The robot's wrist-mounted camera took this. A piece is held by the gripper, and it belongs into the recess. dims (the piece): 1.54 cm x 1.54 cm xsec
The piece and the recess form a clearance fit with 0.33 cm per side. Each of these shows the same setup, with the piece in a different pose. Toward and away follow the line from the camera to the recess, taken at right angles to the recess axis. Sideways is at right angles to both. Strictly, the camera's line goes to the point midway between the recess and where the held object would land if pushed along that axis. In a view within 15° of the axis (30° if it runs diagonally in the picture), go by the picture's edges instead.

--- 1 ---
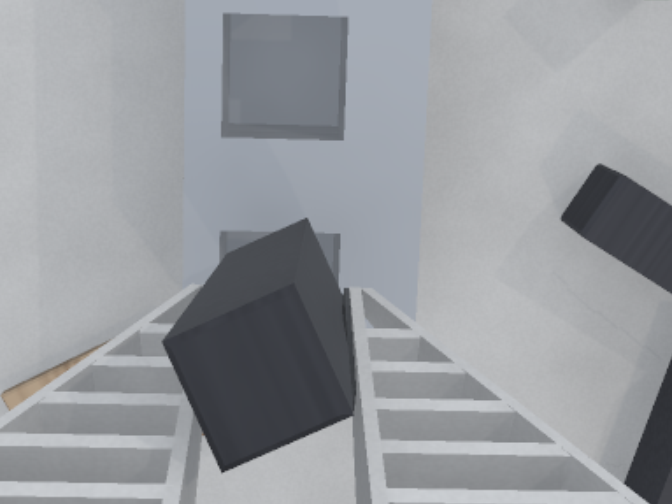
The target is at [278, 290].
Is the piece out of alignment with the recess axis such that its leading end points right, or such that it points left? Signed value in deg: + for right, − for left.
3

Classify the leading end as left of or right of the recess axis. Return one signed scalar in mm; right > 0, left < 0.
1

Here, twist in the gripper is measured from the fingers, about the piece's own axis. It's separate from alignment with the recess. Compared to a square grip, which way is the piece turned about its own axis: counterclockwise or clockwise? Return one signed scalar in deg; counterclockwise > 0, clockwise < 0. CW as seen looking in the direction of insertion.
26

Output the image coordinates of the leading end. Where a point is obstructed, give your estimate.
[285, 274]

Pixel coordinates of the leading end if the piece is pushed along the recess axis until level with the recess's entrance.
[285, 263]

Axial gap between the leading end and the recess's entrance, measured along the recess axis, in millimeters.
7 mm

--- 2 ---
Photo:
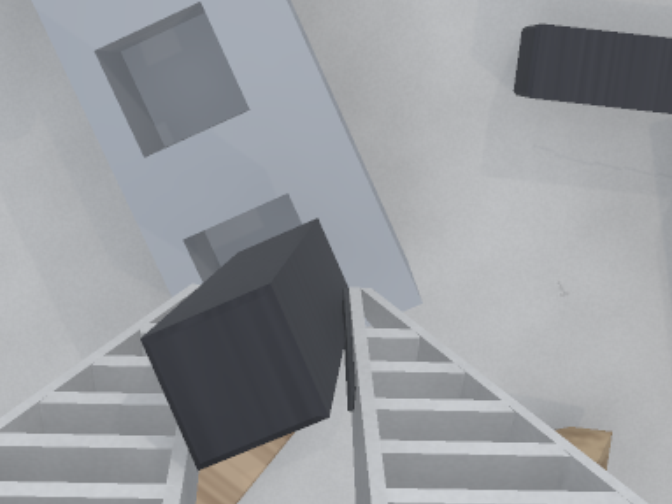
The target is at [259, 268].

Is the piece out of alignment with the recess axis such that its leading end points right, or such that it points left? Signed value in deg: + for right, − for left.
4

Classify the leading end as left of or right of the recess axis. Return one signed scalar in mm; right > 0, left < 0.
8

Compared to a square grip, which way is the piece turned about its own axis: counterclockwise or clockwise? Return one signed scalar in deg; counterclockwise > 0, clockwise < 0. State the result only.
25

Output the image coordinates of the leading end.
[296, 274]

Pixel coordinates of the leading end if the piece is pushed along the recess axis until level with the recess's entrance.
[298, 258]

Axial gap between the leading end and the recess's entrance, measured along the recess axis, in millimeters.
Can't tell exactly when looking along the axis: roughly 0 to 15 mm. A side view would settle it.

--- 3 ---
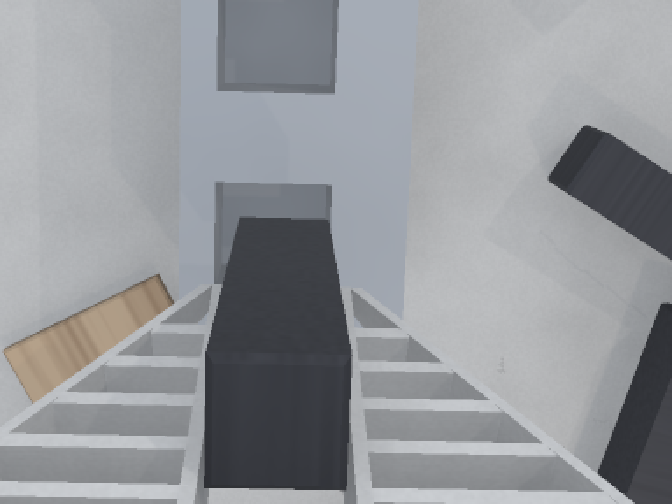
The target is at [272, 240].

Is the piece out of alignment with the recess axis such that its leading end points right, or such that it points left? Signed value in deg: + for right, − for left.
0

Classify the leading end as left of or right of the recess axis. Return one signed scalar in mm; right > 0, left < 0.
2

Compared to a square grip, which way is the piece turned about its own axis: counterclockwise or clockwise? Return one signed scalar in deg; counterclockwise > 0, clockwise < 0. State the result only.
0

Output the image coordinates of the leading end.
[283, 259]

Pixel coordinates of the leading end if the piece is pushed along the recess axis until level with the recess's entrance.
[283, 240]

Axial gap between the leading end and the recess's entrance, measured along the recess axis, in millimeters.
13 mm

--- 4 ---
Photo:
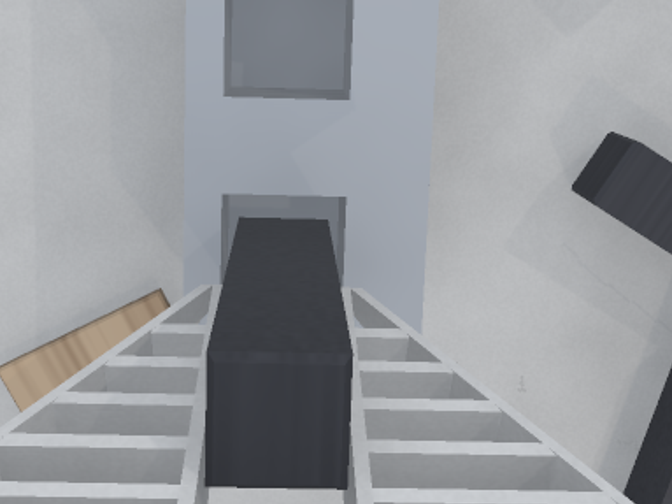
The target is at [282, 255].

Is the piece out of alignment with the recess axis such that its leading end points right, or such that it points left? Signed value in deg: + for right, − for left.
0

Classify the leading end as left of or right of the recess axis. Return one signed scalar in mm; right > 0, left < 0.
0

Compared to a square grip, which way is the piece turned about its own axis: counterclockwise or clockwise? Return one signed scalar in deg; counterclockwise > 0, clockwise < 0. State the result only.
0

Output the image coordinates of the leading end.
[282, 259]

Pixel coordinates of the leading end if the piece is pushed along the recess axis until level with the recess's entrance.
[282, 255]

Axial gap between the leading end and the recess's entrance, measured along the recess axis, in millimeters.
3 mm

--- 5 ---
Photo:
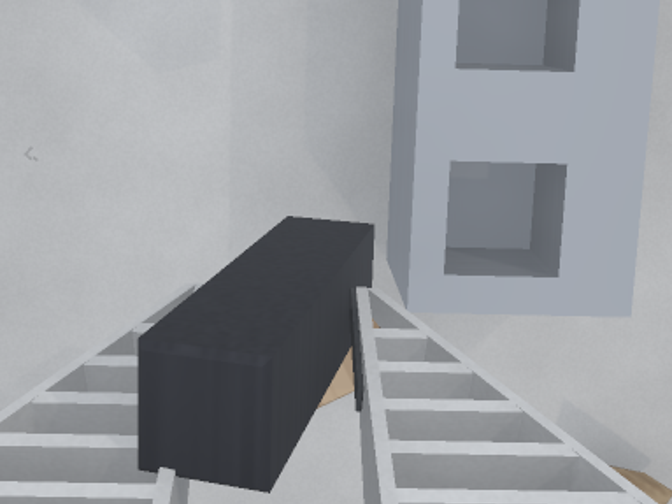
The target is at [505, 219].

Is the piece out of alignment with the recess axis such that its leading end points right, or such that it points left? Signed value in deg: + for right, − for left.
14

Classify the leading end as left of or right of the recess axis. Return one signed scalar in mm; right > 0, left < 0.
-31

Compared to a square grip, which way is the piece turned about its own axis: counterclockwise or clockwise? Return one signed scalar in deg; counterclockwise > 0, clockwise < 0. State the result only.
0

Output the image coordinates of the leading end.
[330, 261]

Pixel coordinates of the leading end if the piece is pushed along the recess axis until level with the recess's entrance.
[327, 243]

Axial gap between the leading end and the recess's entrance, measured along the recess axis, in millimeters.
12 mm

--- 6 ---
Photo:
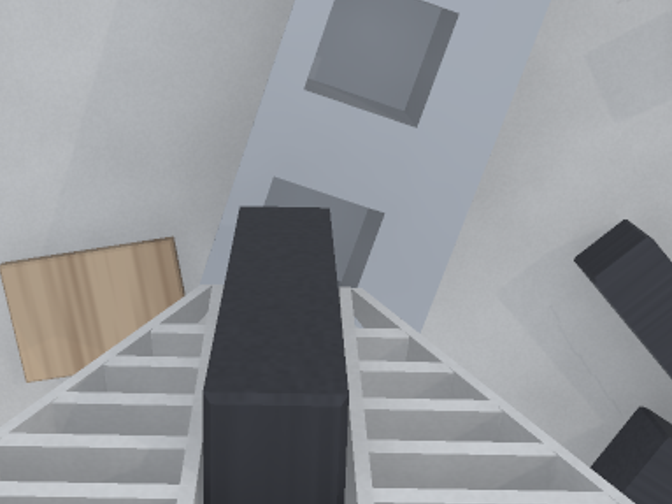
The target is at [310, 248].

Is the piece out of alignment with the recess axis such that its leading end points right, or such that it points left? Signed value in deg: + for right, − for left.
0

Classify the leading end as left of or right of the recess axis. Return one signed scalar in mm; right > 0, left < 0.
-5

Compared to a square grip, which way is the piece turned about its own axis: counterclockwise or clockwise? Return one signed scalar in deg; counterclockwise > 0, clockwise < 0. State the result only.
0

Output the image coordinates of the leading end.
[284, 247]

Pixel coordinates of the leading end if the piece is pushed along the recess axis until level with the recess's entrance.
[285, 227]

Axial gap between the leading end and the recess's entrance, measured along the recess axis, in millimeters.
11 mm

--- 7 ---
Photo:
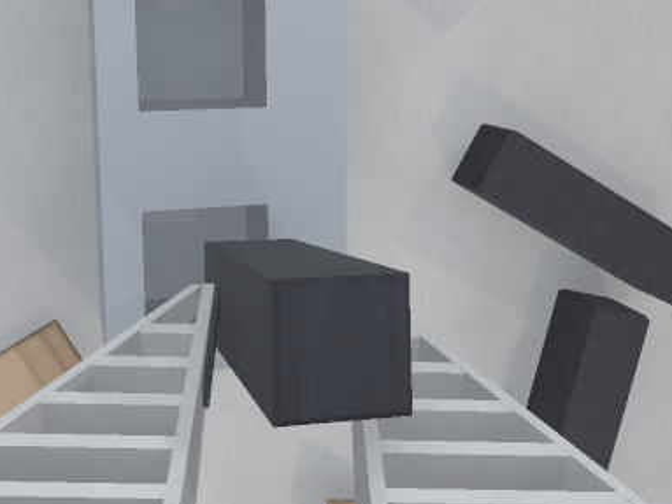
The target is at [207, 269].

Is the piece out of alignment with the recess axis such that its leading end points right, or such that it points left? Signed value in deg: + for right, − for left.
2

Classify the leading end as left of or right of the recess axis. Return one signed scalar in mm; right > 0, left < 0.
7

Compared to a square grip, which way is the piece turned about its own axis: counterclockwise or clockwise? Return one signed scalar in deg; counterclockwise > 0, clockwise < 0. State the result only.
3

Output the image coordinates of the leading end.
[248, 284]

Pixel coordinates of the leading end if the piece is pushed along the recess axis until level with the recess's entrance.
[245, 279]

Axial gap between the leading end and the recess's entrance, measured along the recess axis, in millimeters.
3 mm

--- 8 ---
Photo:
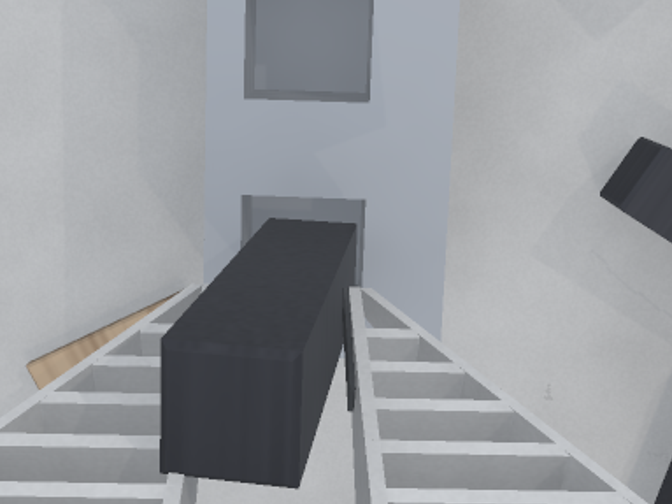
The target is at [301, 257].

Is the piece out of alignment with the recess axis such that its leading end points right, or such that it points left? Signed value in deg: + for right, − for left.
7

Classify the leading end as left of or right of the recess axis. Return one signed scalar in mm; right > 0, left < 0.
2

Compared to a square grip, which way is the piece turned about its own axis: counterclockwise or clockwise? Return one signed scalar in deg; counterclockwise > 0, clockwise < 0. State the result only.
0

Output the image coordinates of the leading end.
[312, 262]

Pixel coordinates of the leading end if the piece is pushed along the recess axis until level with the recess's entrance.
[312, 257]

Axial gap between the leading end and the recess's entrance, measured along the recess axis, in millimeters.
3 mm
